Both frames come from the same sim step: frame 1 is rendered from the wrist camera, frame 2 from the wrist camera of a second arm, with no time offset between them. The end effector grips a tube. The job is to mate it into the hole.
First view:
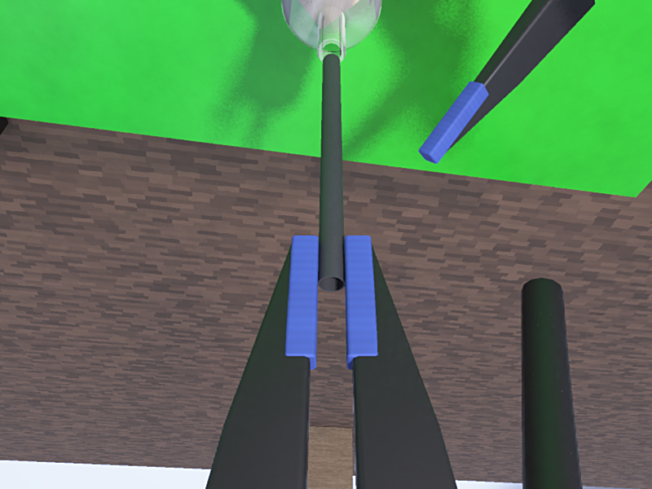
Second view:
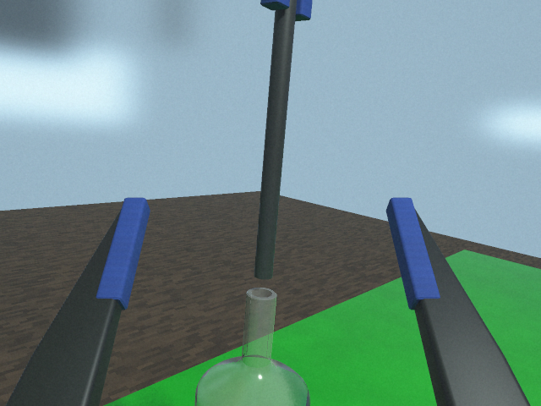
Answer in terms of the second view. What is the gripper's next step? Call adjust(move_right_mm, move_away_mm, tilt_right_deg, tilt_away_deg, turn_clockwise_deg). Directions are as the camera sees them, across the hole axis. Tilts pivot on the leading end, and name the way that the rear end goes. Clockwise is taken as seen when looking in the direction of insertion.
adjust(0.0, 0.0, 0, 0, 0)
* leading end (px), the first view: (331, 61)
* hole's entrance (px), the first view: (331, 52)
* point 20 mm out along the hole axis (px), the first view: (331, 77)
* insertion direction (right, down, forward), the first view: [0.00, -0.77, 0.64]
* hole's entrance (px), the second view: (261, 293)
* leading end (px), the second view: (263, 276)
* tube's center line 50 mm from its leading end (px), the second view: (273, 157)
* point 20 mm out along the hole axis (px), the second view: (265, 247)
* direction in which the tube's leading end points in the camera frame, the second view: [-0.08, 0.98, 0.19]
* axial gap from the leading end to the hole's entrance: 7.6 mm
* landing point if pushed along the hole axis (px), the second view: (261, 293)
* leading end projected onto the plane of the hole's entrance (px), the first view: (331, 52)
